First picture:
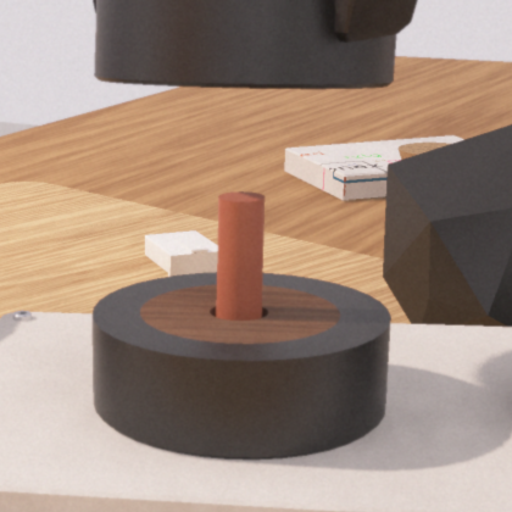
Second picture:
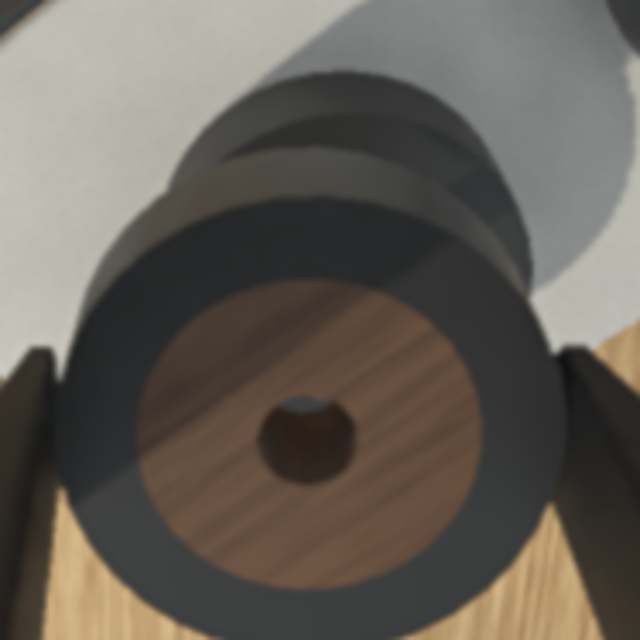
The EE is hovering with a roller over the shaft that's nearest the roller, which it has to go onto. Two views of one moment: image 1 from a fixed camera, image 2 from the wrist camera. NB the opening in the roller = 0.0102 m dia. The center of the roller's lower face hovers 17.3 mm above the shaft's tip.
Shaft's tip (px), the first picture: (241, 196)
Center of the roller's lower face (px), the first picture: (241, 82)
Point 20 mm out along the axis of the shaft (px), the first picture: (244, 78)
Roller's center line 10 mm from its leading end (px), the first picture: (244, 24)
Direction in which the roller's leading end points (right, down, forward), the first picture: [-0.01, 0.97, 0.22]
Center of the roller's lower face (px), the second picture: (302, 370)
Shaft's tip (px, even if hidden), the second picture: (361, 366)
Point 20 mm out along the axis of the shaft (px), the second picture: (381, 454)
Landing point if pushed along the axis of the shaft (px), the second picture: (291, 298)
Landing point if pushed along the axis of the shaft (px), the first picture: (238, 180)

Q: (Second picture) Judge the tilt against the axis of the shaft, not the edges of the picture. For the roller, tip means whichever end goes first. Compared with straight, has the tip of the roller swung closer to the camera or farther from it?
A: farther

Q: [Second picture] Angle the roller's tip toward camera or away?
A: toward

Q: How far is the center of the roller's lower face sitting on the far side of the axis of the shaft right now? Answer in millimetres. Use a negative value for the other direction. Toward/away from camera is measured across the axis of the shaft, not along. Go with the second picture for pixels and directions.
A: -11.1

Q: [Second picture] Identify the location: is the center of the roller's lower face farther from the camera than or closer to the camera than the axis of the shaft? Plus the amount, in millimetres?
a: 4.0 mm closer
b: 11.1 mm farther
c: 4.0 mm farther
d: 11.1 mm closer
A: d

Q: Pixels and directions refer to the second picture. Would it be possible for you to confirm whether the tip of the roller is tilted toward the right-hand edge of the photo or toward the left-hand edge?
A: It is tilted toward the right-hand edge.

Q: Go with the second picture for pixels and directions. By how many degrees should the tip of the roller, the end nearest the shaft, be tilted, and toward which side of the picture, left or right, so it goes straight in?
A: 2° to the left

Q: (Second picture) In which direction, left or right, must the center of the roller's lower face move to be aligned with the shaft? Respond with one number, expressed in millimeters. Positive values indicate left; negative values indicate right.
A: -6.8
